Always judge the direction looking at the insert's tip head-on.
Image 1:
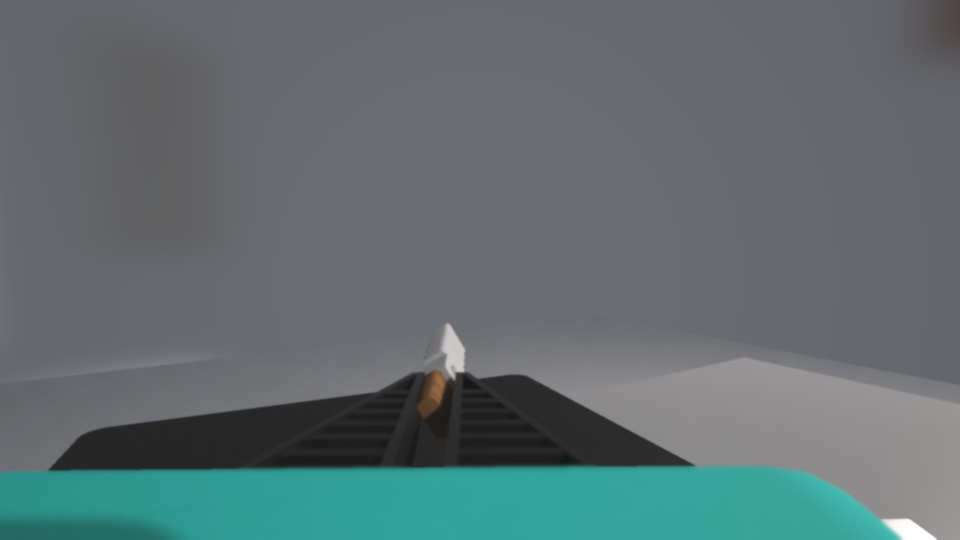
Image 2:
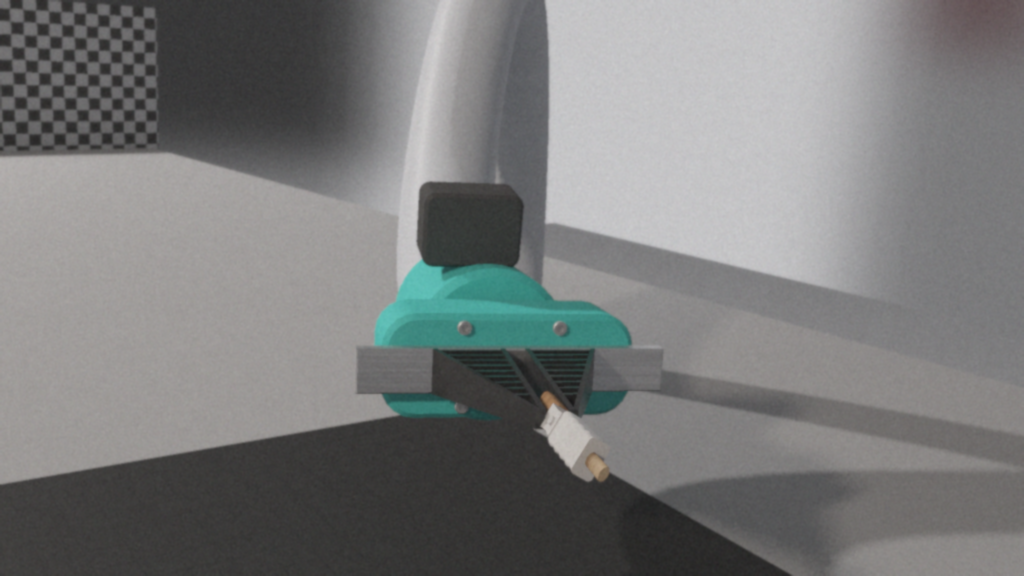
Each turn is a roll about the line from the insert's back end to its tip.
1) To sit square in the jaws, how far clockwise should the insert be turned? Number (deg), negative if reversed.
-30

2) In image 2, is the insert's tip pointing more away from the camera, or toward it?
Toward

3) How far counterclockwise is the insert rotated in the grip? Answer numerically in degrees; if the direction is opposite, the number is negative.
-30
